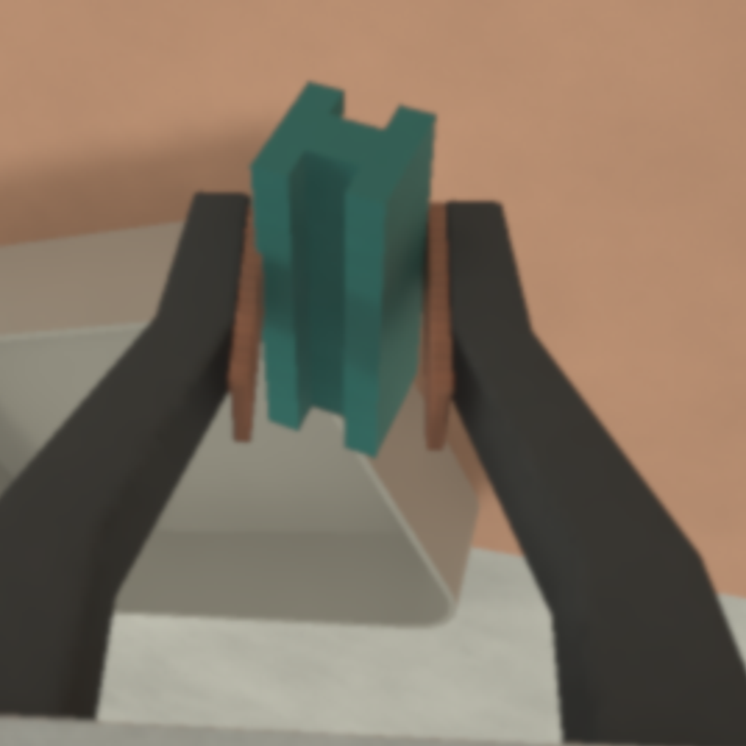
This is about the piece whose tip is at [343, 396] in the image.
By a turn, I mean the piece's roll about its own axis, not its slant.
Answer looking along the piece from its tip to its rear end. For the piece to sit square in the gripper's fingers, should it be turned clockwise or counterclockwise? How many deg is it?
clockwise, 21°
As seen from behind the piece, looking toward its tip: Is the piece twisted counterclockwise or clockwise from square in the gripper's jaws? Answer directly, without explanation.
clockwise
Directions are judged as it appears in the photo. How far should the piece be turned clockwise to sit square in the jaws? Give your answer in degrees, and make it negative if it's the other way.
-21
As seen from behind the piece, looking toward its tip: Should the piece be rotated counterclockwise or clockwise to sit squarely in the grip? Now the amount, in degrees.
counterclockwise, 21°
